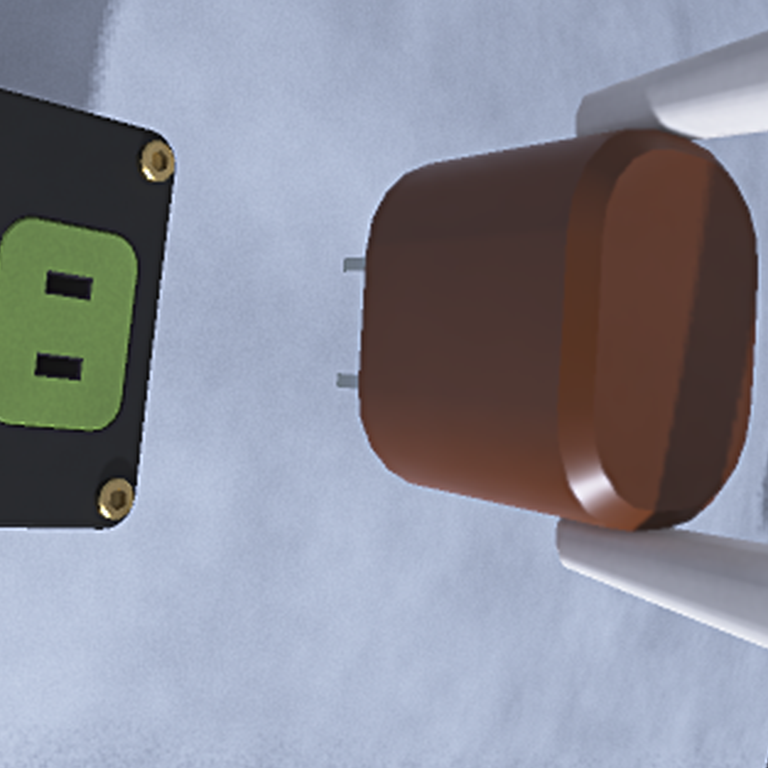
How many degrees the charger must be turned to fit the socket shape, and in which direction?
4° clockwise

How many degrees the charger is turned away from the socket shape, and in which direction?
4° counterclockwise

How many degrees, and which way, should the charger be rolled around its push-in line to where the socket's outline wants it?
4° clockwise.

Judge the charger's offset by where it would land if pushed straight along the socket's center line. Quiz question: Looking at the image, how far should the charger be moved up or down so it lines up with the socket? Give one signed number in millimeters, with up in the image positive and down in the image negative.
-2.5 mm

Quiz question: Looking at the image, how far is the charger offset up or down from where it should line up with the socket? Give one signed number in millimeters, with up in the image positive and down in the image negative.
+2.5 mm

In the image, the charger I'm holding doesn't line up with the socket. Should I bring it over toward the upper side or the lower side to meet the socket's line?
lower

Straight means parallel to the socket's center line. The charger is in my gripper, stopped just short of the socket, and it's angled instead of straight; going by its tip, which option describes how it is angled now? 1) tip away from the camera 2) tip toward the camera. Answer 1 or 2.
1

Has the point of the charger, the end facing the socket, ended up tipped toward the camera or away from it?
Away from it

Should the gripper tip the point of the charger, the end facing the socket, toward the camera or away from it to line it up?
Toward the camera

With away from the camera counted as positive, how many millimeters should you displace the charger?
-2.0 mm

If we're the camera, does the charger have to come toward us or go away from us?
toward us

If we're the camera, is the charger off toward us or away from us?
away from us
